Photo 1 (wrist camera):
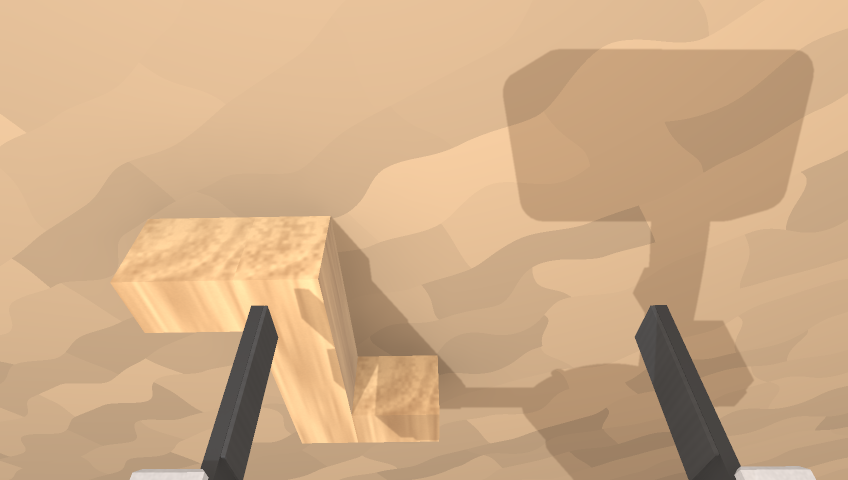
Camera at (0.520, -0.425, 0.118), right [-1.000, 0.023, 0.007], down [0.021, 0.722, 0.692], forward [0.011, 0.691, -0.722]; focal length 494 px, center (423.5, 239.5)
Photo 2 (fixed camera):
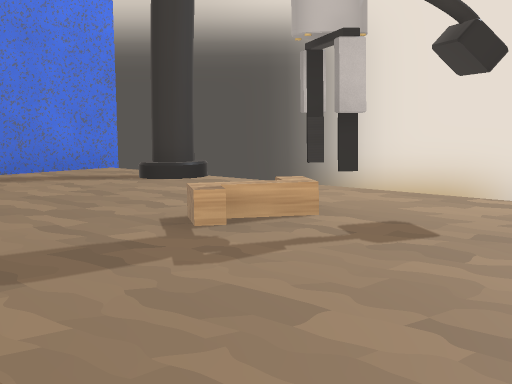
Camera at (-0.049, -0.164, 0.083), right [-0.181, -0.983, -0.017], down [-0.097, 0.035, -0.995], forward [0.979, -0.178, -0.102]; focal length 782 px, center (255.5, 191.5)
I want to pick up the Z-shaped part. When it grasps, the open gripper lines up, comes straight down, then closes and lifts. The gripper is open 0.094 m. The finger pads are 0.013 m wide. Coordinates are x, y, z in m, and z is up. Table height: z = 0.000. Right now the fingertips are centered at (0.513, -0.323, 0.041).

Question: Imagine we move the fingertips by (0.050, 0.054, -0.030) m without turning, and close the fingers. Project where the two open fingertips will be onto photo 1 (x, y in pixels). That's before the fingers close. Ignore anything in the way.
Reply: (189, 346) and (440, 346)

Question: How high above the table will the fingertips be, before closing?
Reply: 0.011 m

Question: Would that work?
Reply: Yes
